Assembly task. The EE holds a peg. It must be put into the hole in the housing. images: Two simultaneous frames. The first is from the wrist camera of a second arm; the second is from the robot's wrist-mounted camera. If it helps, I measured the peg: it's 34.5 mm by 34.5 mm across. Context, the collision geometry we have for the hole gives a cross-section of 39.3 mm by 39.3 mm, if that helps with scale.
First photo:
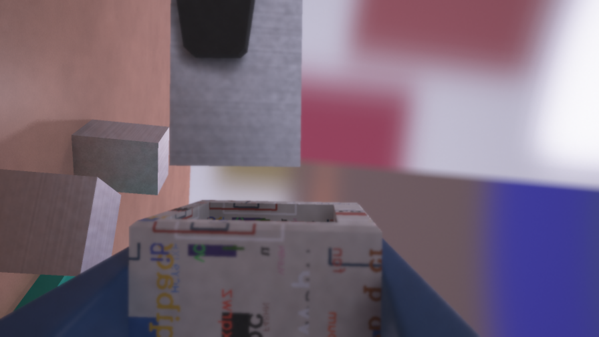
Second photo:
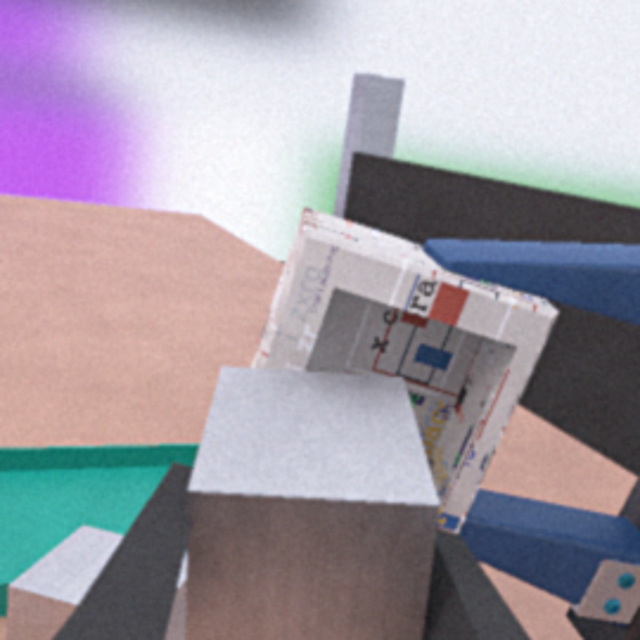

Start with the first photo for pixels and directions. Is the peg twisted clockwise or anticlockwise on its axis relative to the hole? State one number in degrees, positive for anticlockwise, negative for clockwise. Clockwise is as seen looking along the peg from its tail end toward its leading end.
+15
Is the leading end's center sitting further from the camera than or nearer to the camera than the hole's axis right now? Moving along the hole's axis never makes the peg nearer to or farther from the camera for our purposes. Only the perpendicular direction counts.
Further
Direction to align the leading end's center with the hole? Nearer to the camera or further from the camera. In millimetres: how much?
16.8 mm nearer
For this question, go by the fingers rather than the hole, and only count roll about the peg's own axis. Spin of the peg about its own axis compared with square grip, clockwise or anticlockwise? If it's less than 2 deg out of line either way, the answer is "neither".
Anticlockwise
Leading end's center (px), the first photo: [233, 165]
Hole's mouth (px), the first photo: [262, 210]
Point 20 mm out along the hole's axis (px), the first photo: [263, 136]
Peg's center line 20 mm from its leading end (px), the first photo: [234, 99]
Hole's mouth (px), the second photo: [392, 403]
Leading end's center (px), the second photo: [306, 453]
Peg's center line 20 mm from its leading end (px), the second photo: [306, 503]
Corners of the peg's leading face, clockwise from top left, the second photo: [221, 366], [403, 377], [385, 534], [216, 525]
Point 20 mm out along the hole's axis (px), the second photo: [402, 444]
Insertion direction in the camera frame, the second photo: [0.00, -0.36, 0.93]
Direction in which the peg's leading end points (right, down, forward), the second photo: [0.00, -0.36, 0.93]
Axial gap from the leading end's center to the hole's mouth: 11.9 mm
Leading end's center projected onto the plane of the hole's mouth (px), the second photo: [306, 428]
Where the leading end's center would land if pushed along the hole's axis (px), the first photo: [232, 204]
